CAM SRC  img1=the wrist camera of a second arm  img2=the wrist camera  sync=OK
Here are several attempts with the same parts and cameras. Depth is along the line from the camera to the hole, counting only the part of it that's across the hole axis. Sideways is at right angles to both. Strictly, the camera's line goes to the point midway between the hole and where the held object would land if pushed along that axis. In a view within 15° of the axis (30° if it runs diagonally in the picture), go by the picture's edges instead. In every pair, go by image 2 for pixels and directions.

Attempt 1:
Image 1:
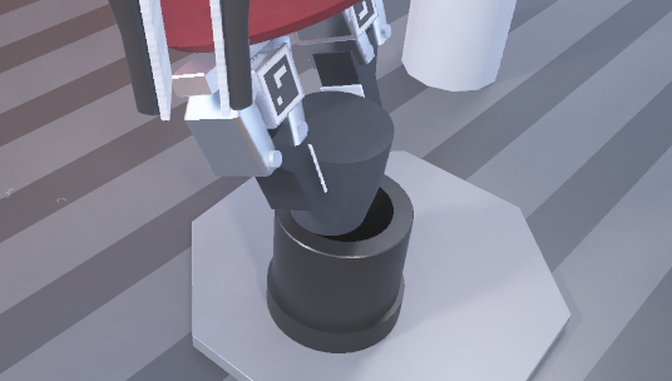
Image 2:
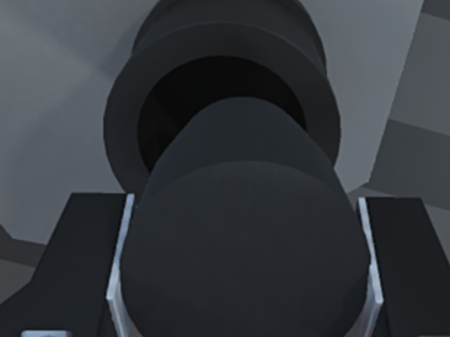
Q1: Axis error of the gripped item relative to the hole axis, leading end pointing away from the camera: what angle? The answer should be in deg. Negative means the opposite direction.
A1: +1
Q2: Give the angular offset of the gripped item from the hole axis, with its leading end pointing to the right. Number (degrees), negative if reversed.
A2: -1
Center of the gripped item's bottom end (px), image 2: (241, 157)
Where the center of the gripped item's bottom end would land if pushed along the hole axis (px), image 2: (241, 156)
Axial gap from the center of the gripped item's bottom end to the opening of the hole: 0.6 mm

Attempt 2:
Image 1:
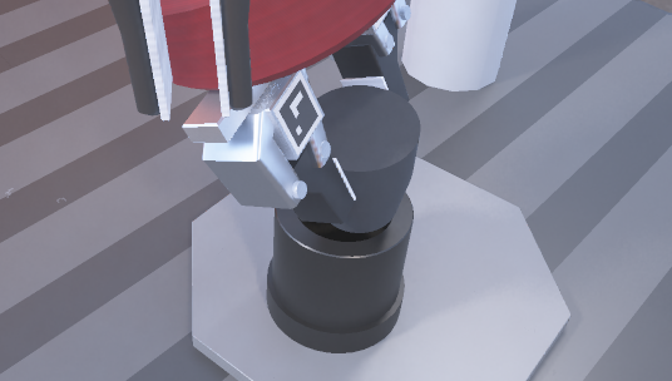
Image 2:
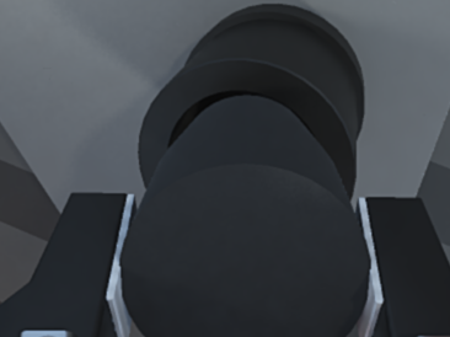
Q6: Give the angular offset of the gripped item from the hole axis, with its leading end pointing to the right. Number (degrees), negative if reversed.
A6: -10
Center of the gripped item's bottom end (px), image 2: (247, 155)
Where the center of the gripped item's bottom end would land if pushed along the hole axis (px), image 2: (252, 142)
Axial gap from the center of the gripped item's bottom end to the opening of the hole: 6.2 mm

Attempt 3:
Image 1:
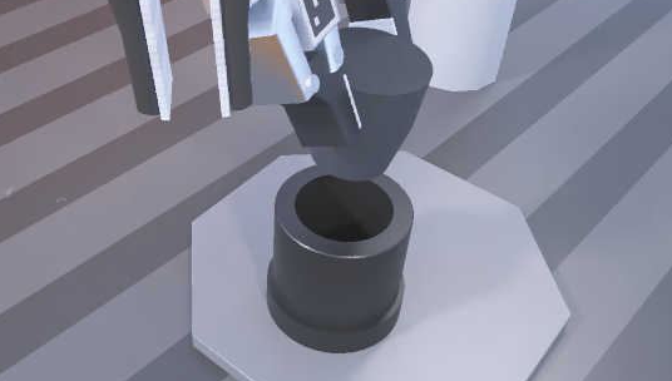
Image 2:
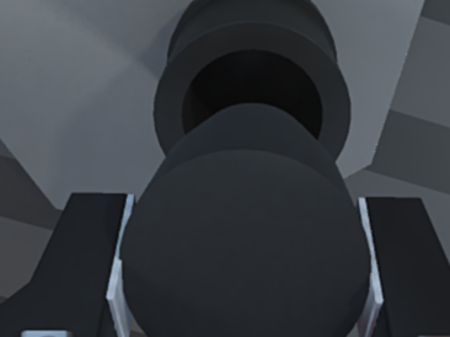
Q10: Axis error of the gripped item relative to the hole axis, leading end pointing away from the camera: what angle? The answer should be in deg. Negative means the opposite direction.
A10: +5
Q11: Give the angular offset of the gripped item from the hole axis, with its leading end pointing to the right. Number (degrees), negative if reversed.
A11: +2
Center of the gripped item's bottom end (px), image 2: (252, 164)
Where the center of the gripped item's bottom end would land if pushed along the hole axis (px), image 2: (252, 117)
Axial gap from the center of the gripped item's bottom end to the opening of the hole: 23.1 mm

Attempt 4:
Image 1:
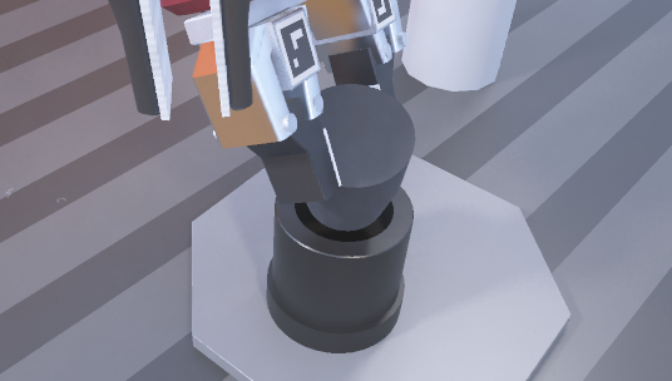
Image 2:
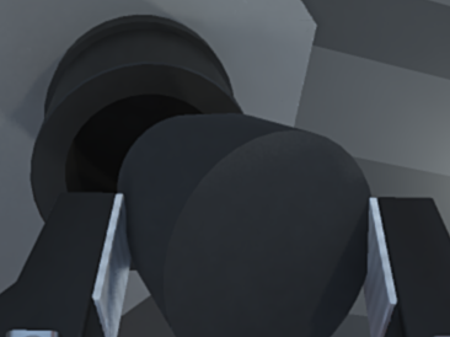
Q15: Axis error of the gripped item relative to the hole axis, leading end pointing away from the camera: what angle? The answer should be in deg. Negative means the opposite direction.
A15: +4
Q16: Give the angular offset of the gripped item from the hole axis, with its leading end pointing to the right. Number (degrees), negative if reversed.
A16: -18
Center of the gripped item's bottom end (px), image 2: (181, 180)
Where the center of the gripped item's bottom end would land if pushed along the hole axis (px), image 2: (176, 157)
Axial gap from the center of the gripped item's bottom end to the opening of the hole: 11.0 mm

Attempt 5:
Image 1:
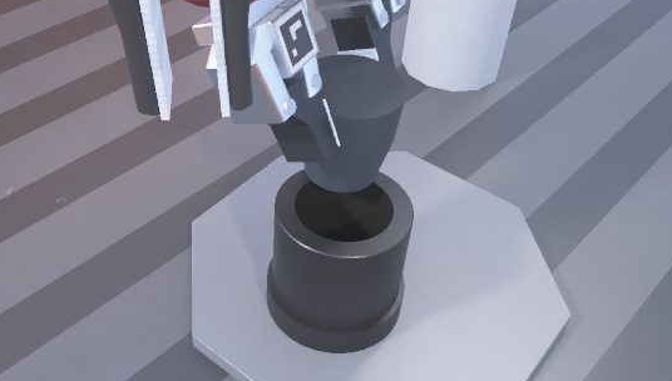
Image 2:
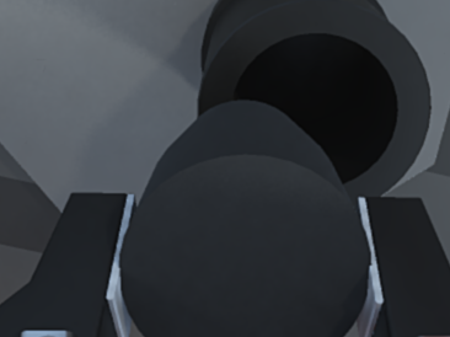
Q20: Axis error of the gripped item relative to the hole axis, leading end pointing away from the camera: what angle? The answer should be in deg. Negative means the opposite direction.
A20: +2
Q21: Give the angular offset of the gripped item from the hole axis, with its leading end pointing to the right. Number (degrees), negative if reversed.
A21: -1
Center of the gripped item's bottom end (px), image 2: (243, 161)
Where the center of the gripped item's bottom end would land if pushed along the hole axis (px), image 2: (243, 154)
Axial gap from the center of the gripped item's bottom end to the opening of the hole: 3.0 mm
